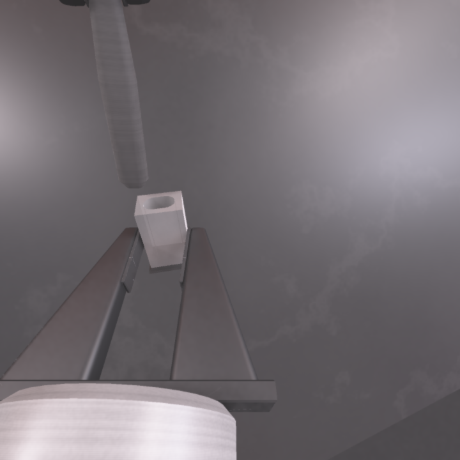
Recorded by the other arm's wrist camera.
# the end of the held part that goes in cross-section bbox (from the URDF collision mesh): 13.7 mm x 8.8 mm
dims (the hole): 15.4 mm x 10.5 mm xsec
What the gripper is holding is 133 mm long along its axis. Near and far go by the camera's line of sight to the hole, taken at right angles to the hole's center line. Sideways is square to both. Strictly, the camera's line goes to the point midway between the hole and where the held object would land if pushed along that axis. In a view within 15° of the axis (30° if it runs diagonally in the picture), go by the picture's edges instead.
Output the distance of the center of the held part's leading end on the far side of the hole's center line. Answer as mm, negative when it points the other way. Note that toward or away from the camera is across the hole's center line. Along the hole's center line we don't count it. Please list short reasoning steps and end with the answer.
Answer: Leading end at [134, 185], hole at [159, 202]
Gap along the axis ≈ 6.3 mm
Pushed straight in, it lands at [138, 196]
Its miss has a component of 10.1 px farther from the camera
Scale that way ≈ 1.06 px/mm
Offset = 10.1 / 1.06 = 9.5 mm
=> 9.5

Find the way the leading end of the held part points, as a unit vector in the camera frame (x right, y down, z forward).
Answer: [-0.09, 0.77, 0.63]

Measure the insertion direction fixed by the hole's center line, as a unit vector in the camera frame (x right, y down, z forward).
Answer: [0.02, 0.76, 0.64]
